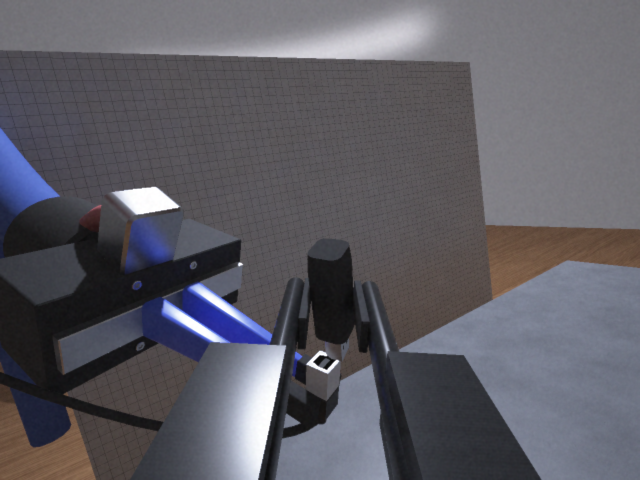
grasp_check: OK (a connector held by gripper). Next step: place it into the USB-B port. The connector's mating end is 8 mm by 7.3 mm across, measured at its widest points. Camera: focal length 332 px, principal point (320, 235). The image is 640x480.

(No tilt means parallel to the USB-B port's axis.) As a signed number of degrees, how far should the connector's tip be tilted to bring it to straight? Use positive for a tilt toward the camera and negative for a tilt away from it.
+12°
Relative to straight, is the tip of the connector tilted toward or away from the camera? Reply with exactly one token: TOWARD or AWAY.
AWAY
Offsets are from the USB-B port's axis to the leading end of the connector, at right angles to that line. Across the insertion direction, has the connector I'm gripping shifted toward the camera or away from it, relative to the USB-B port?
It has shifted toward the camera.
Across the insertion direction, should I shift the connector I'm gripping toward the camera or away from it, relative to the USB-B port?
I should shift it away from the camera.
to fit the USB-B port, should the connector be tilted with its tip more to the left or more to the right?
left
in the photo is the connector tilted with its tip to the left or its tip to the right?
right
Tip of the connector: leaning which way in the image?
Right
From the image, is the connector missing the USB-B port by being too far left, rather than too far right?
No
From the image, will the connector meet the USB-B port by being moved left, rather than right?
Yes
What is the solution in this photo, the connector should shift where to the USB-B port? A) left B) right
A
